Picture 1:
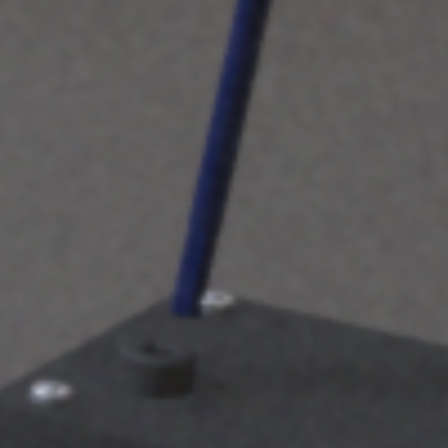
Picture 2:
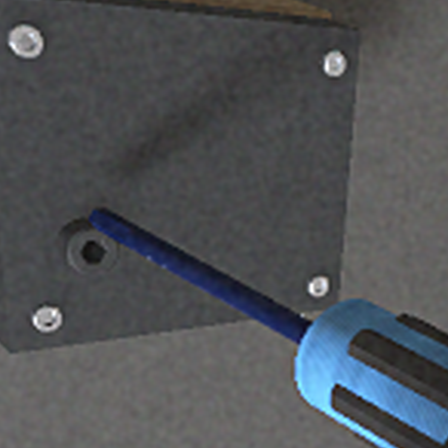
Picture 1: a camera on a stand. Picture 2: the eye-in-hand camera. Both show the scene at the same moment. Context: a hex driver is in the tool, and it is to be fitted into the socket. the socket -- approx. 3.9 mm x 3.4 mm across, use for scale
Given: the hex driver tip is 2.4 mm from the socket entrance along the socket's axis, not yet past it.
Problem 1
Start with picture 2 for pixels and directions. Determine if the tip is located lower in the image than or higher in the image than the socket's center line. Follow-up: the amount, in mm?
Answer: higher, 5.9 mm

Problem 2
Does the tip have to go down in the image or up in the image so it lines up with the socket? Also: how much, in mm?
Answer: down, 5.9 mm

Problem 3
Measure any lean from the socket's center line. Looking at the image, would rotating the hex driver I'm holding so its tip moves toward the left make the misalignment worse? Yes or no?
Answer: Yes

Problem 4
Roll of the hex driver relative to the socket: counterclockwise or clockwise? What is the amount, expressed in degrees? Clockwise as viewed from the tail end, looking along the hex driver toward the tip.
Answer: Can't tell exactly from this view: probably between 11 degrees clockwise and 22 degrees counterclockwise. A closer look or another angle would help.
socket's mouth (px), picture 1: [158, 349]
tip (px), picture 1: [184, 314]
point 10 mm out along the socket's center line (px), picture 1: [170, 259]
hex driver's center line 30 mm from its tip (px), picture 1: [244, 45]
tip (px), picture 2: [99, 217]
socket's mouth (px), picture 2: [94, 252]
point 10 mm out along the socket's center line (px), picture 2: [125, 275]
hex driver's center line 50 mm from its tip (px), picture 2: [317, 339]
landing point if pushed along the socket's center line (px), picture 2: [92, 212]
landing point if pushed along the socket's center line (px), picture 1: [182, 335]

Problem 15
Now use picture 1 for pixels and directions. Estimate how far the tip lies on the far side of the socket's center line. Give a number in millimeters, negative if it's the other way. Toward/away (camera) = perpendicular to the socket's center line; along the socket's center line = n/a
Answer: 5.7

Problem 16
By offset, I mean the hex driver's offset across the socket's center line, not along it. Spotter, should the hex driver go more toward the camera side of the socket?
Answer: Yes
